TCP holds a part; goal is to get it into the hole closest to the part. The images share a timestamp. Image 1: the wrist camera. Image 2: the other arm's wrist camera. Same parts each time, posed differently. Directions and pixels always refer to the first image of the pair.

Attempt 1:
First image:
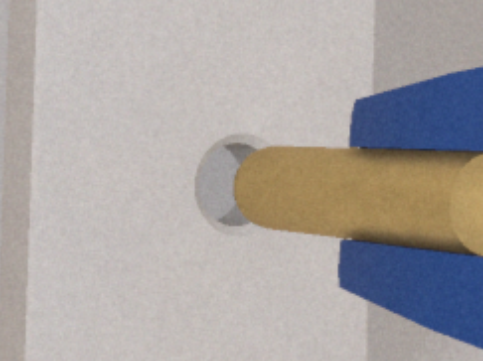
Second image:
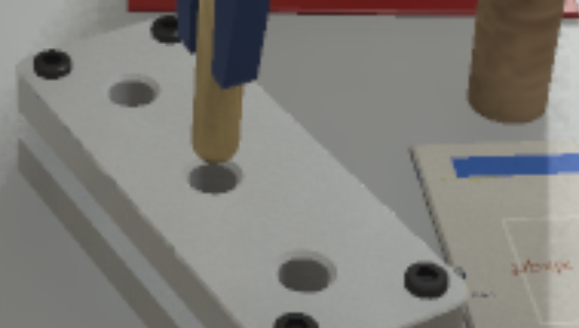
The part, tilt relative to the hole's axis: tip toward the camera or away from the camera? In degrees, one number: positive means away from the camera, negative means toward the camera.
0
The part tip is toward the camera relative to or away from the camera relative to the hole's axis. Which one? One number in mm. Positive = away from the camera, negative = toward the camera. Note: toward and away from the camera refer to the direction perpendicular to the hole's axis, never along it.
-0.2
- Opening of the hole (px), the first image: (241, 184)
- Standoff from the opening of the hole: 2.9 mm

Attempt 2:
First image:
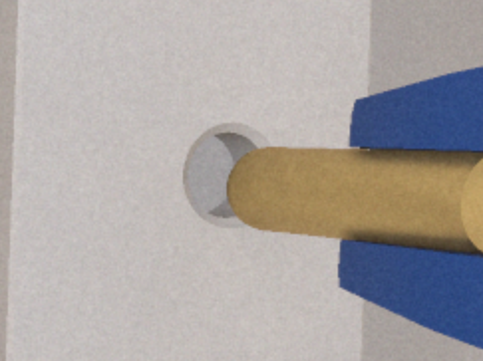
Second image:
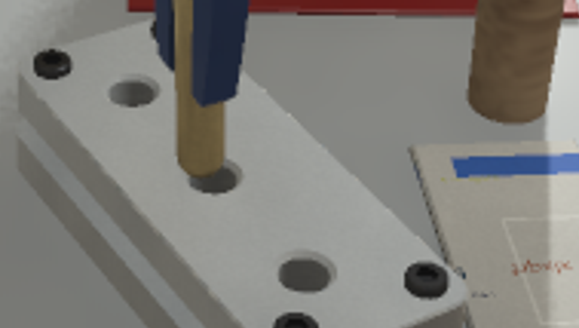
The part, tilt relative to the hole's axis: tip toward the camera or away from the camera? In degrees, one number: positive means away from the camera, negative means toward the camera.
-3
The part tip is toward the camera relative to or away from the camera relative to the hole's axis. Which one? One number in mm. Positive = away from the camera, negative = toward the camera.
+1.5
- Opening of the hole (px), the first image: (232, 175)
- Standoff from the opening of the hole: 0.2 mm
